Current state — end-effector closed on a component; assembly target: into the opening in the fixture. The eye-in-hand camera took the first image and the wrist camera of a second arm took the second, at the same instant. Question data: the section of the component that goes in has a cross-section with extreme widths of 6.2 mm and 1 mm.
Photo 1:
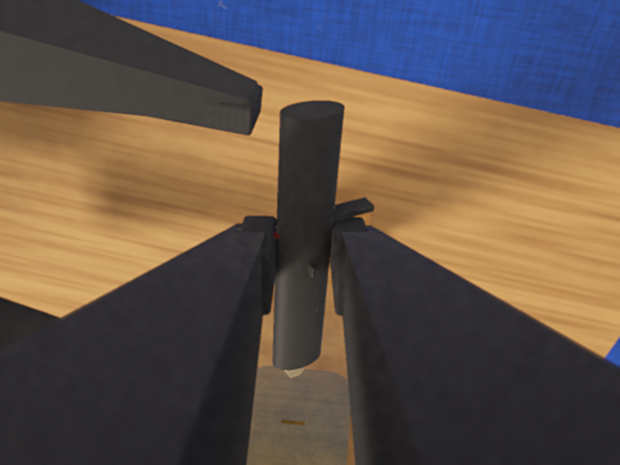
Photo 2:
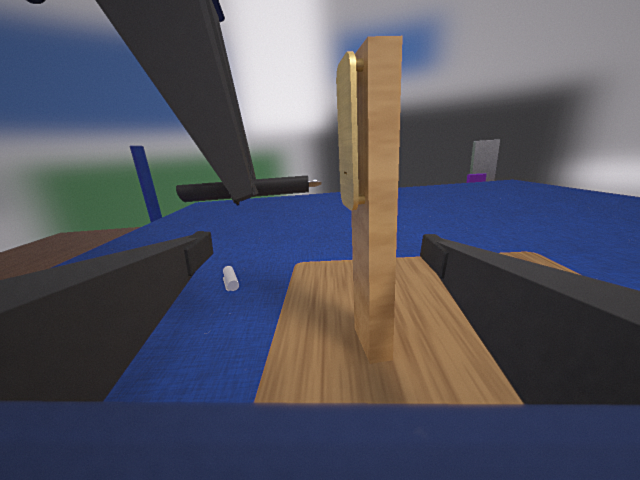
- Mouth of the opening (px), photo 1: (293,422)
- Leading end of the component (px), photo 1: (295,375)
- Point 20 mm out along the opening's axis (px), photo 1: (292,370)
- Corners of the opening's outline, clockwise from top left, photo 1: (281,419), (305,421), (305,425), (280,423)
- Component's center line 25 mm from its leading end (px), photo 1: (300,301)
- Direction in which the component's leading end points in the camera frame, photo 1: [-0.06, 0.81, 0.58]
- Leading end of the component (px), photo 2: (321,183)
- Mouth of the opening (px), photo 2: (345,172)
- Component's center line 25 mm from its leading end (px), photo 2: (273,186)
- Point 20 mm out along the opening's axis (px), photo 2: (308,175)
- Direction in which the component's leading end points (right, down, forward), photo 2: [0.99, -0.09, 0.07]
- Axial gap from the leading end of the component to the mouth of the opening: 13.3 mm
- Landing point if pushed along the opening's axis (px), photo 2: (345,181)
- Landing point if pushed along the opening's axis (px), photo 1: (295,409)
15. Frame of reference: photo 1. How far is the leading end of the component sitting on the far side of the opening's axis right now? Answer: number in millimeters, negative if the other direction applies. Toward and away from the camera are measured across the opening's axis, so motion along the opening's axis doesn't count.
4.2
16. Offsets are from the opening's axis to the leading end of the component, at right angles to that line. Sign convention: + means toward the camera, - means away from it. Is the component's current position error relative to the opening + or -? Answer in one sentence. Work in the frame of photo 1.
The error is -.
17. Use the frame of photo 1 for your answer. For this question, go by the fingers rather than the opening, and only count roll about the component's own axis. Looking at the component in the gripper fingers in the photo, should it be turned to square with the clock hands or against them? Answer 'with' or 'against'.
with
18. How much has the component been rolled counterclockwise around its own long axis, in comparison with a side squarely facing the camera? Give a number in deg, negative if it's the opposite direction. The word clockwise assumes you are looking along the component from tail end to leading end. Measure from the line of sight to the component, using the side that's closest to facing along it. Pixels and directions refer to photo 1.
30
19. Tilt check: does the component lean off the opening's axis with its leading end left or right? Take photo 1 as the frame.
Left
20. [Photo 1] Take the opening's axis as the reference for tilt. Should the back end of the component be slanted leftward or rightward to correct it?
It should be slanted leftward.
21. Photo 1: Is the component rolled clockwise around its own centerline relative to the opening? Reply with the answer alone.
No
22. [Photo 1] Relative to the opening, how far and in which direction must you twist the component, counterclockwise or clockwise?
Twist it 35° clockwise.
